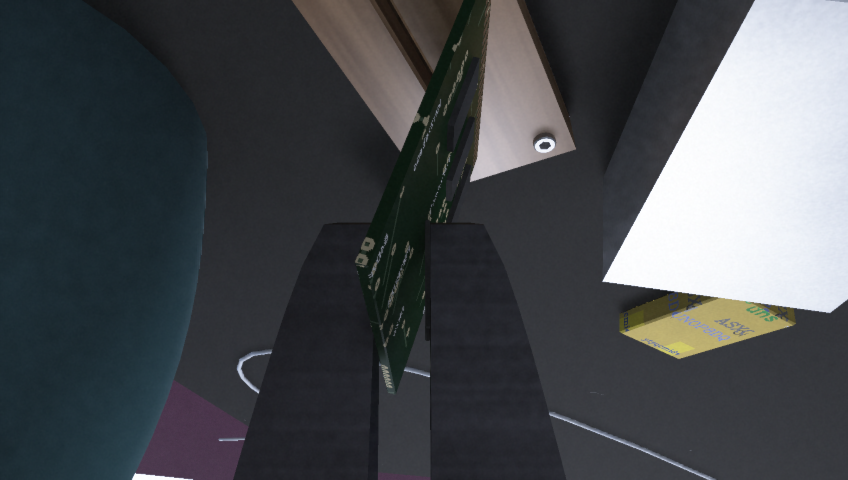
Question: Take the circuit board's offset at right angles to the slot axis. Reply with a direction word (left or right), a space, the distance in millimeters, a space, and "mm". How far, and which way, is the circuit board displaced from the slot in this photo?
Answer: right 11.9 mm

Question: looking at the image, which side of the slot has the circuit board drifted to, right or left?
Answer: right

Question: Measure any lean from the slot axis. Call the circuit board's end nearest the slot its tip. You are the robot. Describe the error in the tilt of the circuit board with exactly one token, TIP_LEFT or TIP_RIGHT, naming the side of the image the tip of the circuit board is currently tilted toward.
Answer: TIP_RIGHT

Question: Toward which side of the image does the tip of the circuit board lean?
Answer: Right

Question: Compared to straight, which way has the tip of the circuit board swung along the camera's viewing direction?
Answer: Toward the camera

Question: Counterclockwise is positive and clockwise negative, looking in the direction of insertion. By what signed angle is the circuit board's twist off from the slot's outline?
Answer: -25°

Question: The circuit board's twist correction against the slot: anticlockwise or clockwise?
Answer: The twist correction is anticlockwise.

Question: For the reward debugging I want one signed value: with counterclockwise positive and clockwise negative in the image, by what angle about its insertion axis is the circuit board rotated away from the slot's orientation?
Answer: -25°
